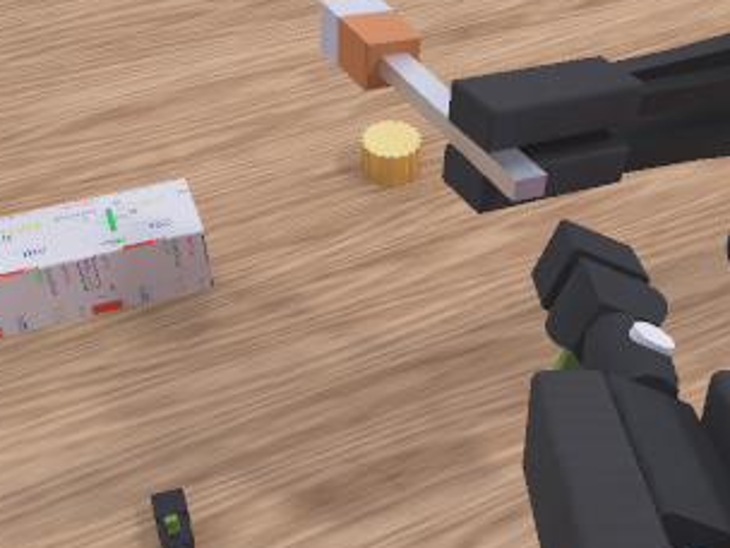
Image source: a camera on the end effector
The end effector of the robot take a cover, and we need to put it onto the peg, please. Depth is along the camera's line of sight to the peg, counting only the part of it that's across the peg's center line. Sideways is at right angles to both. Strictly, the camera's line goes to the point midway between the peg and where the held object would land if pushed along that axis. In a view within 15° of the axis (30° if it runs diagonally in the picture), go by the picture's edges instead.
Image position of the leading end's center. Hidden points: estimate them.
[581, 261]
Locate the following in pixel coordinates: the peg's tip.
[529, 188]
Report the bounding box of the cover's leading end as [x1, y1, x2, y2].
[529, 216, 634, 303]
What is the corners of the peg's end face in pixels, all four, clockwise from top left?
[516, 180], [547, 174], [543, 195], [512, 201]
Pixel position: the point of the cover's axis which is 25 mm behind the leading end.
[614, 335]
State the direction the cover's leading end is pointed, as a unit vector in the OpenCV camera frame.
[0.00, -0.54, 0.84]
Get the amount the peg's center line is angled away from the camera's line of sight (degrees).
44
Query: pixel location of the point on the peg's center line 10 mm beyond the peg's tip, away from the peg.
[560, 215]
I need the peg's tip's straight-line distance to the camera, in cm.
17.2 cm
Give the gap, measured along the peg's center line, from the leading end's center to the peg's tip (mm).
21.6
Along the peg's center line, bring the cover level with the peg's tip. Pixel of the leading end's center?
[513, 197]
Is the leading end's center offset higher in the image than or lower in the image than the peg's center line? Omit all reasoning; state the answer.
lower
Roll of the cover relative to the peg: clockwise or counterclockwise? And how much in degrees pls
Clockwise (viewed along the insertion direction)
23° clockwise
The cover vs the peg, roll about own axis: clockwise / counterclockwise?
clockwise
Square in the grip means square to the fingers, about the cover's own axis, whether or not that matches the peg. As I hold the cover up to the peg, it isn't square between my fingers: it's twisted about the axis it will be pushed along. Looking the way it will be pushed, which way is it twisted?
Clockwise
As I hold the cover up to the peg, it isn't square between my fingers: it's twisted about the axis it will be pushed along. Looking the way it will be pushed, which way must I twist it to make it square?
Counterclockwise
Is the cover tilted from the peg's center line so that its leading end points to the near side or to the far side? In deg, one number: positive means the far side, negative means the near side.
25
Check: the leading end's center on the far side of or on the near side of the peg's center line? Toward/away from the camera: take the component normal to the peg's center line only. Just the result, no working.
near side
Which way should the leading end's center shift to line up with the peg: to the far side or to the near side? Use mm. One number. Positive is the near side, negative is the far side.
-1.4
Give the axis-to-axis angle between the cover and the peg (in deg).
26
